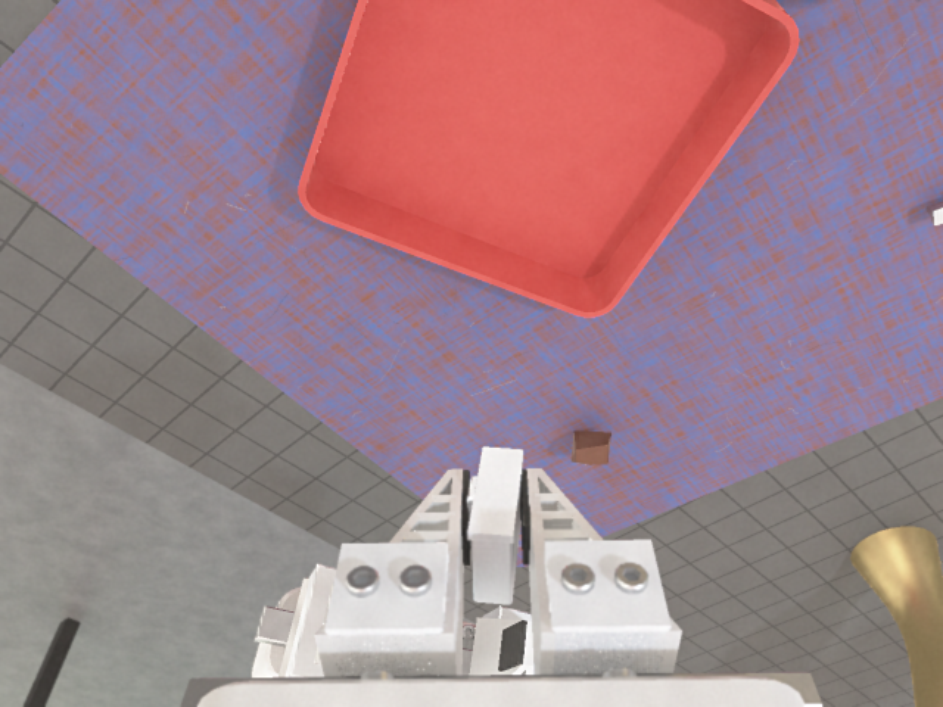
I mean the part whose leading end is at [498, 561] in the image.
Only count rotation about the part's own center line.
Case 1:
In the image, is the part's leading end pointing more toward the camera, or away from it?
away

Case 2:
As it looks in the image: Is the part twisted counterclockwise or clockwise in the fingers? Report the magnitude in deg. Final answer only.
clockwise, 7°

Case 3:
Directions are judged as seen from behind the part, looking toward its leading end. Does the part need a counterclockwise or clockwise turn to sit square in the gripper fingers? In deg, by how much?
counterclockwise, 7°

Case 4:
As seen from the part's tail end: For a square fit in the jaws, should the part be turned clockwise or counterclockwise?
counterclockwise
